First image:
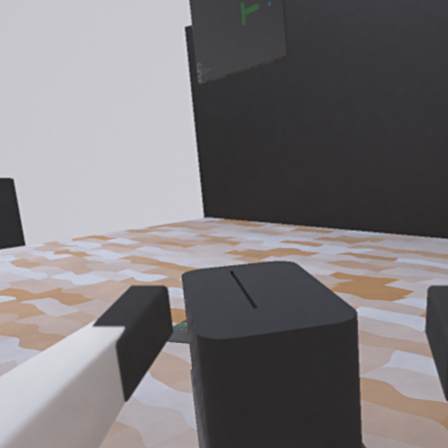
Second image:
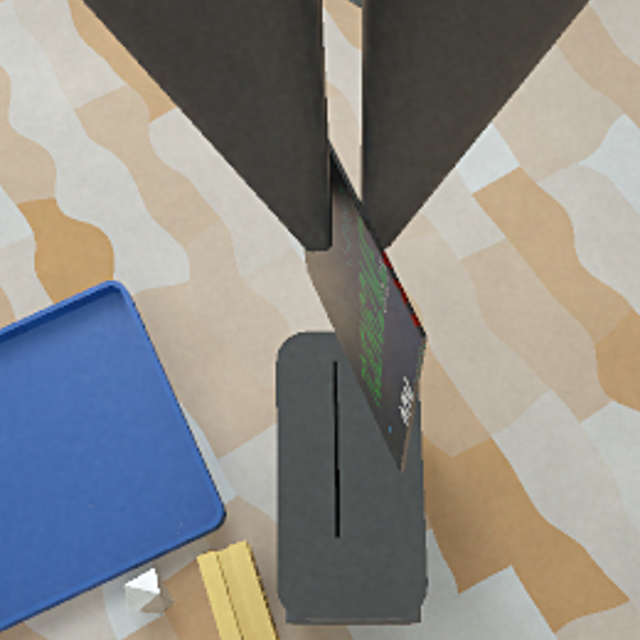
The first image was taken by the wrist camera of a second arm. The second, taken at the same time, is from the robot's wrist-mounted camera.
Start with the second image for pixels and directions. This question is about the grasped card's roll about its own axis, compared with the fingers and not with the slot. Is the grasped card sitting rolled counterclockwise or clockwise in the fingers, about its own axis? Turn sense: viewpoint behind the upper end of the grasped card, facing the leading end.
Counterclockwise
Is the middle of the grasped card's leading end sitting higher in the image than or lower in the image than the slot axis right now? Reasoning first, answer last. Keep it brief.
Leading end at (353,368), slot at (336,447)
Gap along the axis ≈ 68.9 mm
Pushed straight in, it lands at (354,431)
Its miss has a component of 15.3 px up in the image
Scale that way ≈ 3.22 px/mm
Offset = 15.3 / 3.22 = 4.8 mm
Final answer: Higher
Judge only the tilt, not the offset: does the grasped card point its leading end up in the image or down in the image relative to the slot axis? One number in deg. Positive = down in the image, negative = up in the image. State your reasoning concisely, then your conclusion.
Leading end at (353,368)
50 mm back along its center line: (349,279)
If it were straight, that would be at (353,289)
The difference has a component of 10.3 px up in the image
At about 5.18 px/mm, that's 10.3 / 5.18 = 2.0 mm
Its upper end leans asin(2.0 / 50) = 2° that way, so its leading end points down in the image
Final answer: 2
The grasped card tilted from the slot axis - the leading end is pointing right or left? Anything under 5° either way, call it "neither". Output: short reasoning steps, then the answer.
Leading end at (353,368)
50 mm back along its center line: (349,279)
If it were straight, that would be at (353,289)
The difference has a component of 3.2 px left
At about 5.54 px/mm, that's 3.2 / 5.54 = 0.6 mm
Its upper end leans asin(0.6 / 50) = 1° that way, so its leading end points right
Final answer: neither
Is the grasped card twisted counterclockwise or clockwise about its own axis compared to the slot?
Counterclockwise
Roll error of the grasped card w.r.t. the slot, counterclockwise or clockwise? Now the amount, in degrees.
22° counterclockwise
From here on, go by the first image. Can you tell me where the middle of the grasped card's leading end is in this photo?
(238,71)
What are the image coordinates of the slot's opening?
(242,287)
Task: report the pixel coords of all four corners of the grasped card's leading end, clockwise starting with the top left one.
(200,83), (283,57), (286,57), (202,83)
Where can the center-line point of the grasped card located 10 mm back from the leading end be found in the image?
(235,38)
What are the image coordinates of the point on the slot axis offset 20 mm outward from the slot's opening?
(236,228)
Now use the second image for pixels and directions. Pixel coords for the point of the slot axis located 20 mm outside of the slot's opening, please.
(335,433)
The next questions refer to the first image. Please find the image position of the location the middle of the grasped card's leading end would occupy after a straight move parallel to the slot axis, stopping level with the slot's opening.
(255,282)
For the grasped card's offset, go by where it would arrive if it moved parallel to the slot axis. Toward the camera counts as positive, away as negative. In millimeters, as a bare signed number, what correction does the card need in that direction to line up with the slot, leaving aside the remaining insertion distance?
5.5
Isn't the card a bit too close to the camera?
No
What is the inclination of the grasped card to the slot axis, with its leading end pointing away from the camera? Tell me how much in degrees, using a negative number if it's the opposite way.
-2
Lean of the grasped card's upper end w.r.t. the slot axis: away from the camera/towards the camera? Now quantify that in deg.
2° away
